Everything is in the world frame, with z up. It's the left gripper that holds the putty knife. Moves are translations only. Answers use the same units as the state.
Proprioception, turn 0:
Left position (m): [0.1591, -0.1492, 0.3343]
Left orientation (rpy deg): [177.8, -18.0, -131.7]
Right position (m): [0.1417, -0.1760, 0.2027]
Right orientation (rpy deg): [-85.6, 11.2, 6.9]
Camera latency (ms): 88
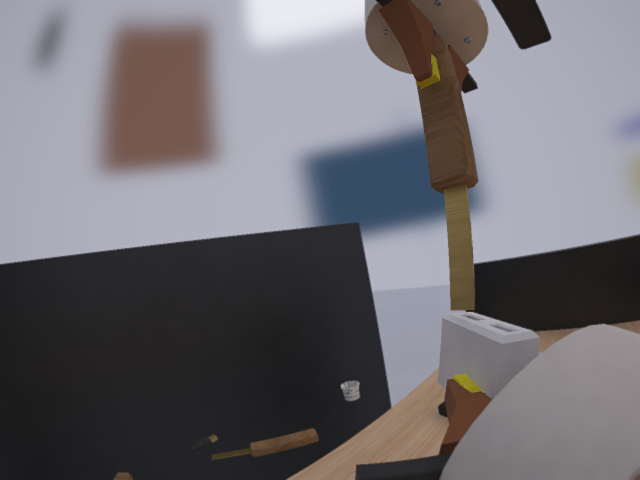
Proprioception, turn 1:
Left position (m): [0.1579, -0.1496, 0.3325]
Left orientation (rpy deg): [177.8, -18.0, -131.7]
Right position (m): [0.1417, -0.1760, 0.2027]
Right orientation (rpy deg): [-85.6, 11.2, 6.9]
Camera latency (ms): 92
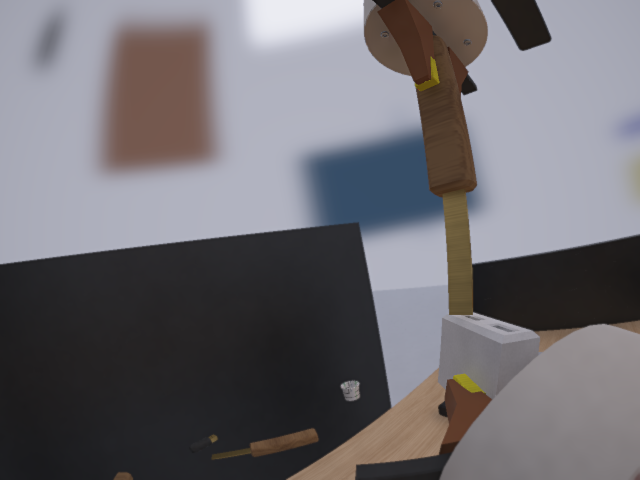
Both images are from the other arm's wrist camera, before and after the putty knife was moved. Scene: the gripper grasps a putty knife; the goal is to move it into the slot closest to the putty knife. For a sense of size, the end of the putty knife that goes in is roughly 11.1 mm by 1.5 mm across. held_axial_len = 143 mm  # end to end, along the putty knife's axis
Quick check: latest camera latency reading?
92 ms
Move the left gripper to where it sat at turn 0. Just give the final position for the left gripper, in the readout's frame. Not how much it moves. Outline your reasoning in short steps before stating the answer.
Now at [0.1579, -0.1496, 0.3325]
Move by [0.0012, 0.0004, 0.0018]
x: 0.1579 + 0.0012 = 0.1591
y: -0.1496 + 0.0004 = -0.1492
z: 0.3325 + 0.0018 = 0.3343
Answer: [0.1591, -0.1492, 0.3343]
